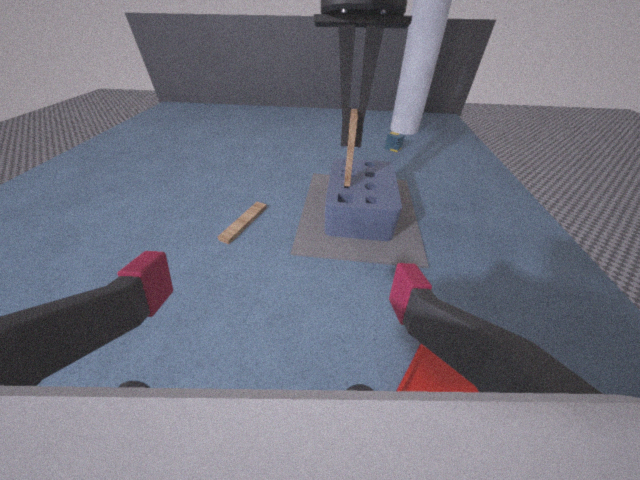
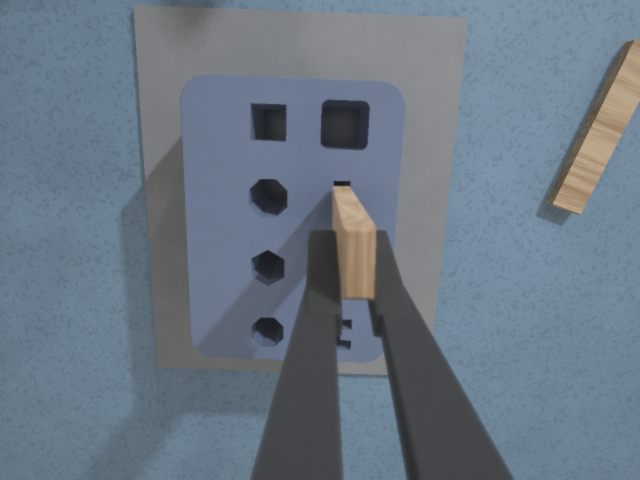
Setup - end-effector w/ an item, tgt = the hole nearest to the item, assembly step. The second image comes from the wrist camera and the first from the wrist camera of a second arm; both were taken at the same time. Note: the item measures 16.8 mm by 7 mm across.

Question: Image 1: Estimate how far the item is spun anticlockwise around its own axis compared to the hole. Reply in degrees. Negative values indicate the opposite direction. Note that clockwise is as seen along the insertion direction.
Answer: 2
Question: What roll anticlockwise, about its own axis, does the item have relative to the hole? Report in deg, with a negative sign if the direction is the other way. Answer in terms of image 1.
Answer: 2
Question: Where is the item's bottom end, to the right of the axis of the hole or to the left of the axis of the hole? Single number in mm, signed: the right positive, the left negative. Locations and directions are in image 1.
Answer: 0
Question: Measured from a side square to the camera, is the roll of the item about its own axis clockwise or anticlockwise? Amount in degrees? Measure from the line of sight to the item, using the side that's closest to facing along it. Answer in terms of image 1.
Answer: Hard to tell from this view: probably between 28° clockwise and 7° anticlockwise. A closer look or another angle would help.
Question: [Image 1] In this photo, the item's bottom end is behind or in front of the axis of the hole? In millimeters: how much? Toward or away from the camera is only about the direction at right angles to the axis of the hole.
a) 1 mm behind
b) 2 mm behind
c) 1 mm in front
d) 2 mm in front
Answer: b
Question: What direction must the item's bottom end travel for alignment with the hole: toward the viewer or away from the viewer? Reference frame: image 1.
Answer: Toward
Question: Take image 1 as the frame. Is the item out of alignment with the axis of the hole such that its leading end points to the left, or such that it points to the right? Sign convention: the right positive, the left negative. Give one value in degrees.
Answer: 0
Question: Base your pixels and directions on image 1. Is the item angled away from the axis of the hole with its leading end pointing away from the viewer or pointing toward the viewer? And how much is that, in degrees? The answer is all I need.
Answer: Away, 1°
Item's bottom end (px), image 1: (347, 183)
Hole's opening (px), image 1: (346, 184)
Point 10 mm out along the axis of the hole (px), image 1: (347, 177)
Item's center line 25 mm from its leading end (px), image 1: (348, 165)
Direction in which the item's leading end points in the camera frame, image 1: [-0.01, 0.71, 0.70]
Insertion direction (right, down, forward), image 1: [-0.01, 0.72, 0.69]
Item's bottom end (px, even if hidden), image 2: (340, 206)
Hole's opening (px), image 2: (341, 201)
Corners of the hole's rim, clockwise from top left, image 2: (333, 180), (350, 181), (348, 220), (331, 220)
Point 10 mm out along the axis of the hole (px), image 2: (342, 204)
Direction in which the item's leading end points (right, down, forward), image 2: [0.00, -0.22, 0.97]
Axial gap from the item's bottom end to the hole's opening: 1 mm
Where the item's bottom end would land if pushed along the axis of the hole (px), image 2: (340, 205)
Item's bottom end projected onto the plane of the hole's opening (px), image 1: (347, 184)
